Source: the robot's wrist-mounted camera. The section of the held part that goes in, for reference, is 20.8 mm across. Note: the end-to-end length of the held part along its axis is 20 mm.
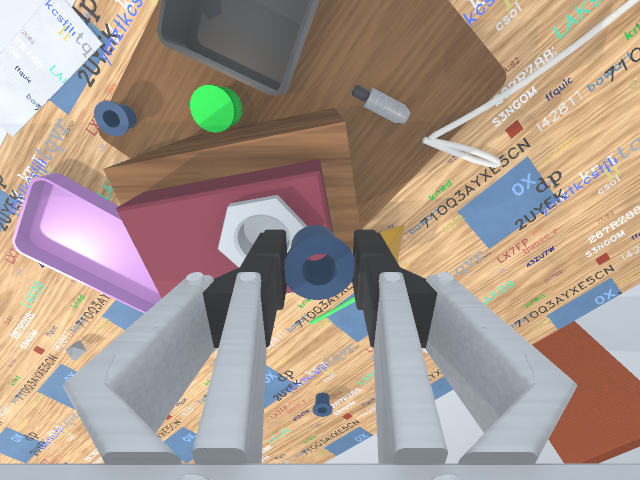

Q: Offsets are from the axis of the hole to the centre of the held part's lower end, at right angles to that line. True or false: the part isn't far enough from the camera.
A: True
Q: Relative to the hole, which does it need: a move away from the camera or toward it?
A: away
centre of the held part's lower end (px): (314, 246)
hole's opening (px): (263, 241)
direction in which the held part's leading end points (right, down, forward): [-0.12, -0.42, 0.90]
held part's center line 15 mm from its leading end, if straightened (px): (313, 264)
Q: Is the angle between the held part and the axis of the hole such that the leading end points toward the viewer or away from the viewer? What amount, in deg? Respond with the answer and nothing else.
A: away, 3°
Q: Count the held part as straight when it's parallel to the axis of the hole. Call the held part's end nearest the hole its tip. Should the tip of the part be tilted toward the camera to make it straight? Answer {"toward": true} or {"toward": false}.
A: {"toward": true}
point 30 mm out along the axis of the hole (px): (250, 274)
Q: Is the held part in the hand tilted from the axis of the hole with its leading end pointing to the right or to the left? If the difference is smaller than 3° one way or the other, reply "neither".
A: left
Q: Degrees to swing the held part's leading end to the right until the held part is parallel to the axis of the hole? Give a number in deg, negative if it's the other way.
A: 7
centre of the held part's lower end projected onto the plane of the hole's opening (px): (314, 231)
